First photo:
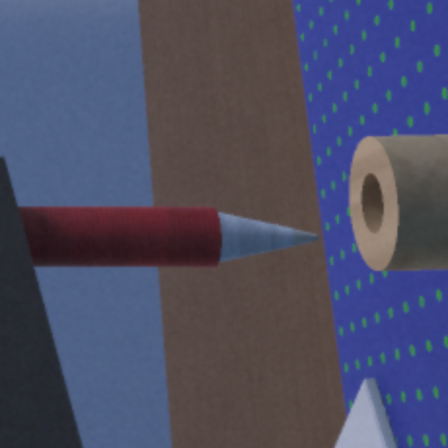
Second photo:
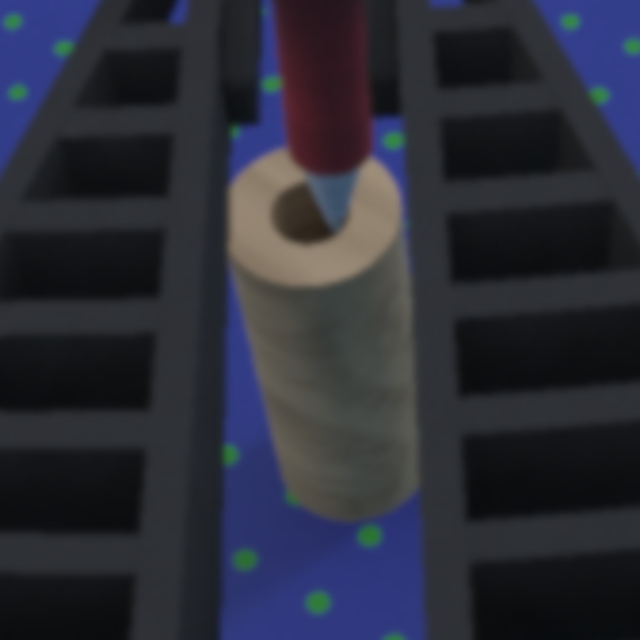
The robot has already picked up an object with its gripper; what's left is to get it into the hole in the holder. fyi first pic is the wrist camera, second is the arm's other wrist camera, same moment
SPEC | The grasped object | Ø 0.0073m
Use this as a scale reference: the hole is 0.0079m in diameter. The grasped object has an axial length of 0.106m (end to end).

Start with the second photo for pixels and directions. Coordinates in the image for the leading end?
(337, 229)
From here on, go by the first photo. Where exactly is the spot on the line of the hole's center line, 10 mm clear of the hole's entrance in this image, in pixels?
(295, 204)
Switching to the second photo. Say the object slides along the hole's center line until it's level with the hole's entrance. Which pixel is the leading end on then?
(347, 292)
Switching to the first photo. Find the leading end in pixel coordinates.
(317, 237)
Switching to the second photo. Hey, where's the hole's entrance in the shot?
(310, 212)
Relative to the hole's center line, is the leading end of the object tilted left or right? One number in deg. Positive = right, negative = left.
-3
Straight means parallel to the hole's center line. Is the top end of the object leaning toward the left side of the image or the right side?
Right side
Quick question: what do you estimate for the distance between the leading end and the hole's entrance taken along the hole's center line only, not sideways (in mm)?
10.3 mm
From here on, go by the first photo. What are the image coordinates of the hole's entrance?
(372, 203)
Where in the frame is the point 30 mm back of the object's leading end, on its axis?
(71, 236)
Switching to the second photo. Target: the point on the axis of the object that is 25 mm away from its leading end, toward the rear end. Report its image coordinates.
(322, 47)
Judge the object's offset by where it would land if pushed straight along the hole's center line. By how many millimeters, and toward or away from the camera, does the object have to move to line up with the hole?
10.2 mm away from the camera.
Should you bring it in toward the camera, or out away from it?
Out away from it
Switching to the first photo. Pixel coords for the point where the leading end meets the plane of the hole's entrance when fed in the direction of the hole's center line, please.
(402, 235)
